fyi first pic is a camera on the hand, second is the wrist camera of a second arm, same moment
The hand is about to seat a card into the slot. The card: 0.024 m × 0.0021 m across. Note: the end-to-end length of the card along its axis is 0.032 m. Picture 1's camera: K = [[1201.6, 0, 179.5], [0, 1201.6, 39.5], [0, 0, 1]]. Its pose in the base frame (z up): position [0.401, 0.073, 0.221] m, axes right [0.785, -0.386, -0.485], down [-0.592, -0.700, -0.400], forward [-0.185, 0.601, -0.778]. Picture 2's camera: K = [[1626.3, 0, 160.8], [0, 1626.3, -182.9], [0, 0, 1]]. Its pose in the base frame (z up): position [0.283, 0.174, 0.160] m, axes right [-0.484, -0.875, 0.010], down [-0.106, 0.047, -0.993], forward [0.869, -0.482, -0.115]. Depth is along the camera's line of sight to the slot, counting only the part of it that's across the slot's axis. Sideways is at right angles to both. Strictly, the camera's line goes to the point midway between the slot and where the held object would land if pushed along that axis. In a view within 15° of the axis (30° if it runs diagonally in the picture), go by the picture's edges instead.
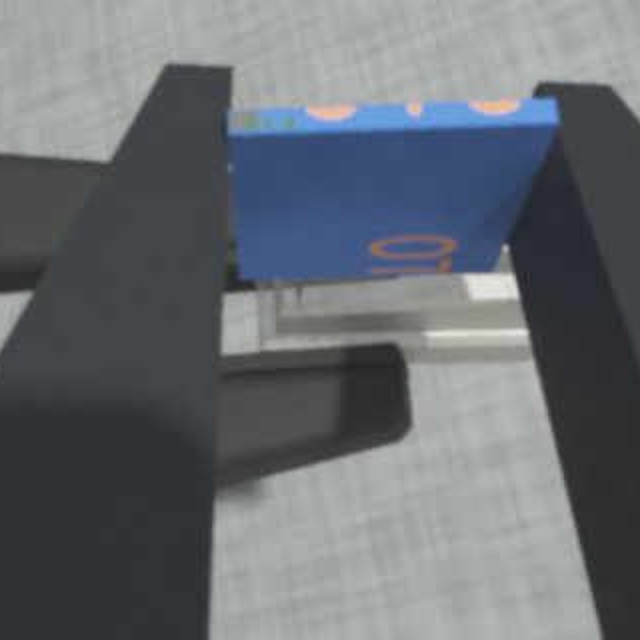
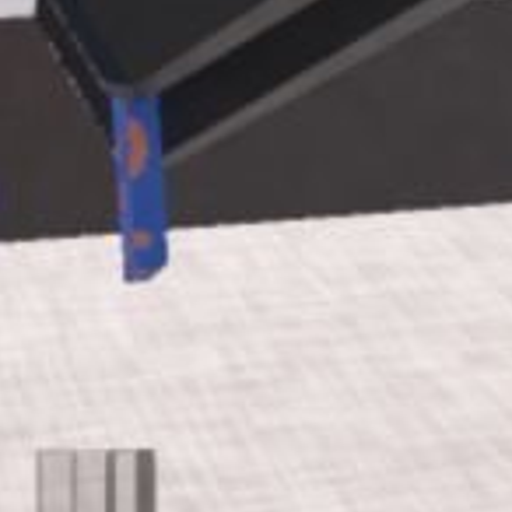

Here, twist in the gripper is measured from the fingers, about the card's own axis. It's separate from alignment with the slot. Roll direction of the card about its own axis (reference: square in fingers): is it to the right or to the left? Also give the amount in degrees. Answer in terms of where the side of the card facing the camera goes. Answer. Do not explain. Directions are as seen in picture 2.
right, 4 degrees

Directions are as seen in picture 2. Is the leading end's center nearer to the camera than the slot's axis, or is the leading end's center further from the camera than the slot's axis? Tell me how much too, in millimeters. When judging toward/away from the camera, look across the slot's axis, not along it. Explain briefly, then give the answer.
Picture 2: leading end at [144, 275], slot at [91, 450]
Picture 1: leading end at [364, 267], slot at [420, 264]
Let g be the gap along the axis, d the offset away from picture 2's camera, and s the offset to the right in picture 2
s ≈ 3.9 mm
In picture 2 it looks 11.5 mm out along the axis: 1.0 g = 11.5
In picture 1 it looks -4.4 mm across the axis (right is positive): 0.86 d + 0.51 s = -4.4
Solving: g = 11.5 mm, d = -7.4 mm
=> nearer, 7.4 mm

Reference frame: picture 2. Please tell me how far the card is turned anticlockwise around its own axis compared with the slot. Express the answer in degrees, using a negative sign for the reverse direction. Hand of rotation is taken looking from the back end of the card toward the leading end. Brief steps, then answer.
Across its leading end, its midline runs from [129, 276] to [159, 274]
Matched to the slot, that would run from [129, 276] to [159, 274]
So it's rolled about 0°
=> 0

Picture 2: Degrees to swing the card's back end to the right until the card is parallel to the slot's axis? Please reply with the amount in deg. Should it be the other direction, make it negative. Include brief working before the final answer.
Leading end at [144, 275]
10 mm back along its center line: [134, 133]
If it were straight, that would be at [142, 134]
The difference has a component of 7.3 px to the left
At about 13.69 px/mm, that's 7.3 / 13.69 = 0.5 mm
Its back end leans asin(0.5 / 10) = 3° that way, so its leading end points to the right
=> 3

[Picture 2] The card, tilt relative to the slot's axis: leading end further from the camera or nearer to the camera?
further
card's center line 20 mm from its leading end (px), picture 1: [379, 182]
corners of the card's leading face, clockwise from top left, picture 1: [239, 260], [489, 253], [492, 274], [240, 281]
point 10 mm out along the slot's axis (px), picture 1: [436, 234]
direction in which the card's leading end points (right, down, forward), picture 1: [0.07, 0.51, 0.86]
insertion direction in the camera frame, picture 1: [0.02, 0.46, 0.89]
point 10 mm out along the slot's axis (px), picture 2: [90, 307]
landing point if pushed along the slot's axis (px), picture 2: [147, 449]
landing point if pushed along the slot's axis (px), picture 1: [351, 299]
